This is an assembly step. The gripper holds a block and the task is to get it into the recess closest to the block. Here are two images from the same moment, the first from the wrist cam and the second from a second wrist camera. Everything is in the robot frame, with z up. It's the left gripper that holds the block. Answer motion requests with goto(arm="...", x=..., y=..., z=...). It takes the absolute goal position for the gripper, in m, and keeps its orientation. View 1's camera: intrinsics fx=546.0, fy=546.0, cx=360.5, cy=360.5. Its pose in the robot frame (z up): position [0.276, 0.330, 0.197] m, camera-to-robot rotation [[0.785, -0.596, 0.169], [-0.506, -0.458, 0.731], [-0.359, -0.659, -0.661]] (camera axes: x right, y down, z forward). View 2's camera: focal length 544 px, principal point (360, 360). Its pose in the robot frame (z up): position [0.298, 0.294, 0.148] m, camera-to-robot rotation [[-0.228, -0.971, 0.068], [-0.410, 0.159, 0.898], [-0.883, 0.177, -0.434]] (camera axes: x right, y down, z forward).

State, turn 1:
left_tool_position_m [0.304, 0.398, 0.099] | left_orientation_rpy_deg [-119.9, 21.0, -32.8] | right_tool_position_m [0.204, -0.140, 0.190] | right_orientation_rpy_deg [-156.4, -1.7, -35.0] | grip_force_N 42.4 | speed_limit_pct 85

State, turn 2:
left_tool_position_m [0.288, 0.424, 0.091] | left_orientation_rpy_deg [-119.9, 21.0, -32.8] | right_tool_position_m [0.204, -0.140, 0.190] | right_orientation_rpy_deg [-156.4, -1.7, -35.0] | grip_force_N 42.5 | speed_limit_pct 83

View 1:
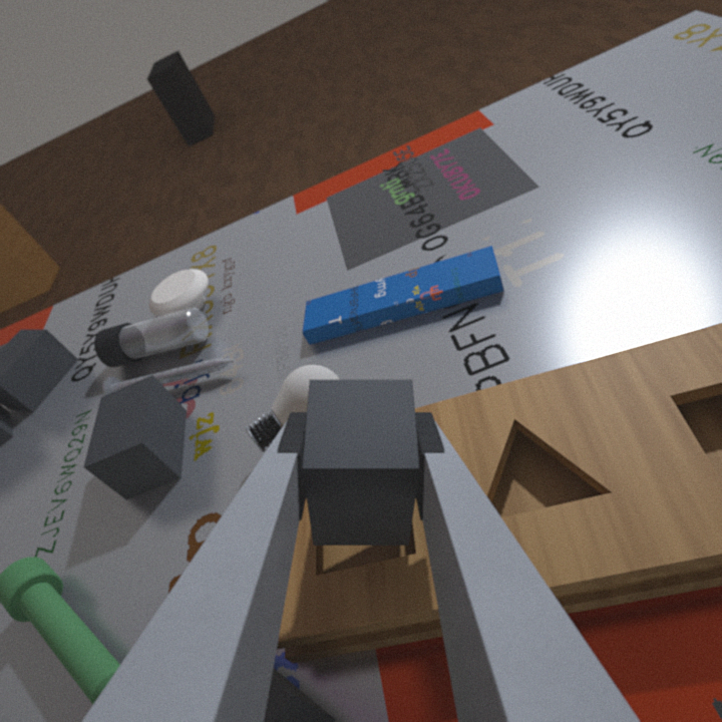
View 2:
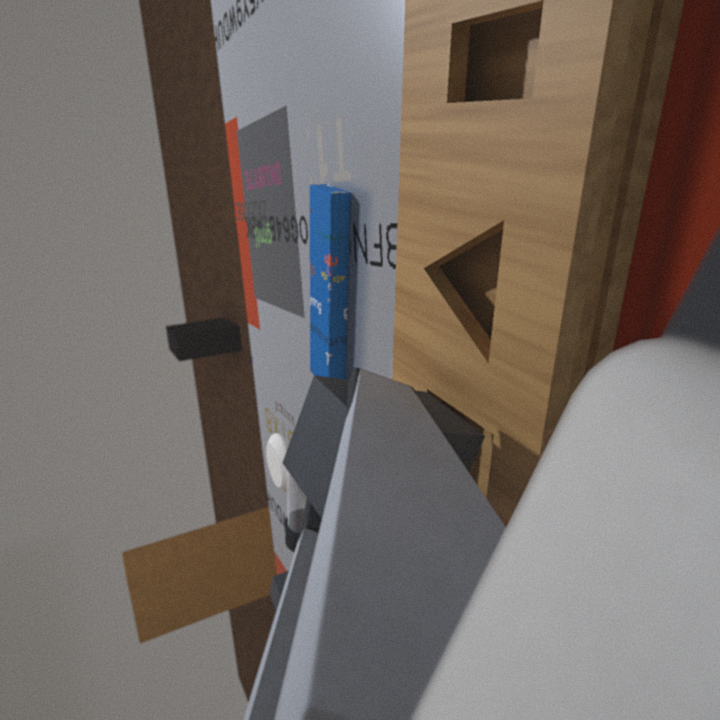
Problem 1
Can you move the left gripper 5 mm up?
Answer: goto(arm="left", x=0.288, y=0.424, z=0.096)
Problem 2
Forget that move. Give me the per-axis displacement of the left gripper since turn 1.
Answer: [-0.016, 0.026, -0.008]
